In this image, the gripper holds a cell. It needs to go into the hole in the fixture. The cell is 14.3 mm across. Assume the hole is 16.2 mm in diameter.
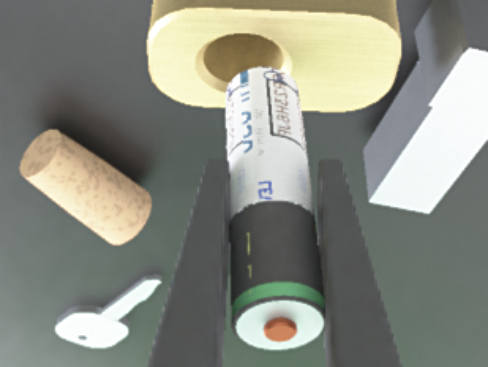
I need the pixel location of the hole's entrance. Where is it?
(243, 65)
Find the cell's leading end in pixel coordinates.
(262, 93)
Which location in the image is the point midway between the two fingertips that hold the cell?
(273, 184)
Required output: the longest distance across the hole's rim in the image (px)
81 px
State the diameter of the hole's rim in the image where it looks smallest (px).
52 px
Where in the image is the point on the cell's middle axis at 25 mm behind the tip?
(269, 193)
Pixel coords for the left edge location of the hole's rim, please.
(202, 65)
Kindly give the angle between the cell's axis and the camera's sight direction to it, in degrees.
43 degrees
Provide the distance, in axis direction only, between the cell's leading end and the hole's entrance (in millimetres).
5 mm
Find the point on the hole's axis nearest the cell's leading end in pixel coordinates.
(242, 87)
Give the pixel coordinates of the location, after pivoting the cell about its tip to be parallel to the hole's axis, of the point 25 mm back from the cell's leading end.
(260, 206)
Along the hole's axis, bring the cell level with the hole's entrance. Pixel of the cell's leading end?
(262, 72)
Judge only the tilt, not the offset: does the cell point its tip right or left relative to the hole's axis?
left
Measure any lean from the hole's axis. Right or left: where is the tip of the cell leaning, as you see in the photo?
left
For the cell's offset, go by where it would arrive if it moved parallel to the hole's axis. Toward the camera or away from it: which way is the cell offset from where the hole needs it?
Away
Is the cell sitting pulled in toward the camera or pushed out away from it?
Pushed out away from the camera, 2 mm.
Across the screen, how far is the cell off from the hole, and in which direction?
4 mm to the right
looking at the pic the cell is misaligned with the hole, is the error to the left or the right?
to the right
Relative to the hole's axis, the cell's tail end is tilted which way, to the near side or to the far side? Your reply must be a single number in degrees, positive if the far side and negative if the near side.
-9
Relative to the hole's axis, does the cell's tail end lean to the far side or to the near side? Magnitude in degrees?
near side, 9 degrees
